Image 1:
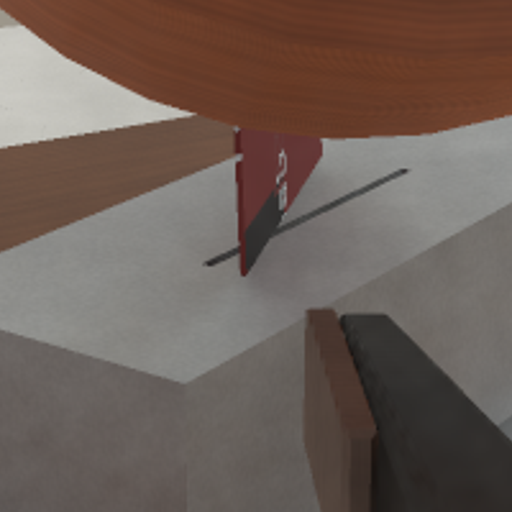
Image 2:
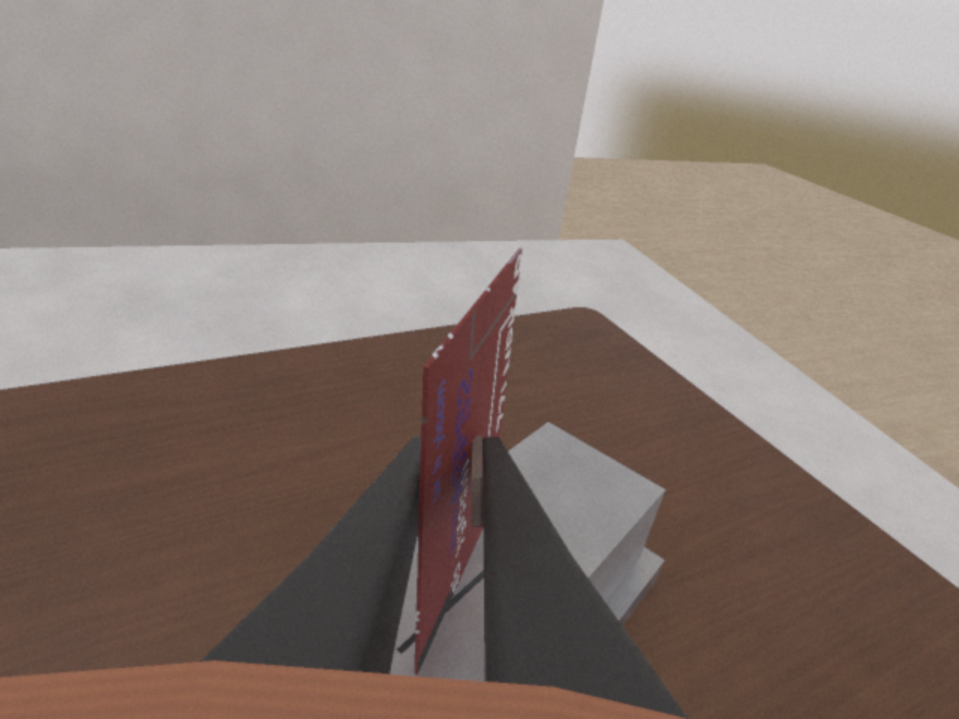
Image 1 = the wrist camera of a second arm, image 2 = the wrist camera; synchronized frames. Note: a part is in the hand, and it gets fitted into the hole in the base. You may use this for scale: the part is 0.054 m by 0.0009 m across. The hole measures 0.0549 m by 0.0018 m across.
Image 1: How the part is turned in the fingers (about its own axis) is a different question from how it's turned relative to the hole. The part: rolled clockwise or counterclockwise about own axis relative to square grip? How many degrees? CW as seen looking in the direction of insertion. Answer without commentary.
Clockwise, 19°
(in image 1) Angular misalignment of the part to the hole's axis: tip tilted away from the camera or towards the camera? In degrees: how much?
Away, 1°
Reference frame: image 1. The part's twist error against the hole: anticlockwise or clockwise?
The twist error is anticlockwise.
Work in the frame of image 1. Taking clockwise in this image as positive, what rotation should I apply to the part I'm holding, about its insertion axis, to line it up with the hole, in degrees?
+22°
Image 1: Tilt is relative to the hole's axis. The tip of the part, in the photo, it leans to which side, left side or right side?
right
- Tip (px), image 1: (285, 211)
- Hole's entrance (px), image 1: (314, 213)
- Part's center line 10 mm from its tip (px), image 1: (282, 146)
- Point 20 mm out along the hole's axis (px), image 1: (314, 84)
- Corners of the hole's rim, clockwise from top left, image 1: (203, 262), (400, 169), (410, 171), (214, 265)
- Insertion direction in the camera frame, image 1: [0.02, 0.97, 0.23]
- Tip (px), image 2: (457, 581)
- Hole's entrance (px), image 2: (474, 582)
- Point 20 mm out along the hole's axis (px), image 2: (482, 531)
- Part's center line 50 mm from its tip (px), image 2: (470, 439)
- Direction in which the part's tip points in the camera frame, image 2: [-0.08, 0.85, 0.53]
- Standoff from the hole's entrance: 0.8 mm
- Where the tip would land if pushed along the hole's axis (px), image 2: (457, 583)
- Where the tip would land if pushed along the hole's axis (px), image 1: (285, 216)
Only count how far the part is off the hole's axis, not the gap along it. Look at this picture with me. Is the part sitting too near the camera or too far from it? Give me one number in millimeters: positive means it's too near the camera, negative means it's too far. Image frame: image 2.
+1.2 mm
